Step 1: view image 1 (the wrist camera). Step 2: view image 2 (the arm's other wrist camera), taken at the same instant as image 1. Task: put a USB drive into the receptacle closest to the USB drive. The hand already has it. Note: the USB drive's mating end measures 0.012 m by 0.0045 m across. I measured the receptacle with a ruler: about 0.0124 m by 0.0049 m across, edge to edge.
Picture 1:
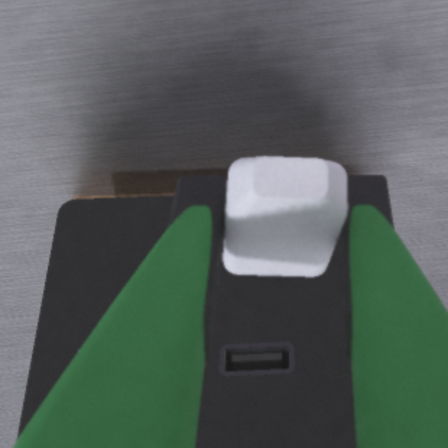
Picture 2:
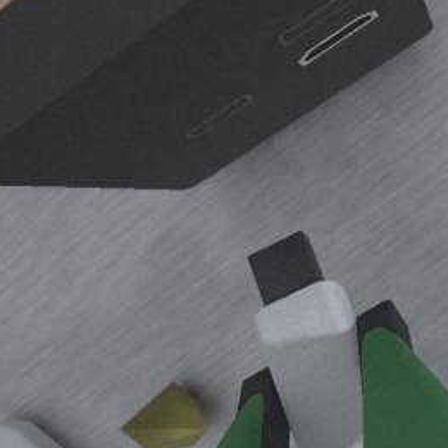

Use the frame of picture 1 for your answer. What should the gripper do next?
Tilt the USB drive's rear end 4 degrees to the left and 21 degrees further from the camera, pivoting on its leading end. Twist it 2 degrees anticlockwise, as seen from its rear end. Shift the USB drive 3.4 mm to the left and 1.6 mm nearer to the camera. Then push it straight in.
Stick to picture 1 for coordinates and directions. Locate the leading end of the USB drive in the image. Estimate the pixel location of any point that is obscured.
(271, 266)
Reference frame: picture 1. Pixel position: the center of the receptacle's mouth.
(256, 358)
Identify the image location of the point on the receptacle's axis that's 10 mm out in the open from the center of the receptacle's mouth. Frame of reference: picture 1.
(255, 329)
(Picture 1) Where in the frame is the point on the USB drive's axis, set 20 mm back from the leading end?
(279, 232)
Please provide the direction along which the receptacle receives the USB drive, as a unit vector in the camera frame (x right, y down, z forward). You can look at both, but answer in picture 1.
[-0.02, 0.77, 0.64]
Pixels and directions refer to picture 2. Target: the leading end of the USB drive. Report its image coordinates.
(277, 246)
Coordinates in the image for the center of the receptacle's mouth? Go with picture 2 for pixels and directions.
(219, 116)
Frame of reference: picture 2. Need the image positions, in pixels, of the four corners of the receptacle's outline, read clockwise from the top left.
(189, 133), (242, 97), (250, 100), (198, 135)
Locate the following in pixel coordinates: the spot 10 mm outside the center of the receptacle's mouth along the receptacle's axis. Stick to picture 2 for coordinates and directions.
(246, 162)
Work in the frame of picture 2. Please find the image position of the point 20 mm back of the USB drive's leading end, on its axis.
(311, 338)
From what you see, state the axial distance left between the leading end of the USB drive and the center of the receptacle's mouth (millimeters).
26.5 mm
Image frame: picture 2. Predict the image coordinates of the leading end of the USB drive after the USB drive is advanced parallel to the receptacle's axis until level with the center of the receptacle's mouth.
(208, 126)
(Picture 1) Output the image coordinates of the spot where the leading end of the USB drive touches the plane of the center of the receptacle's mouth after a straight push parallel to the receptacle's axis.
(274, 350)
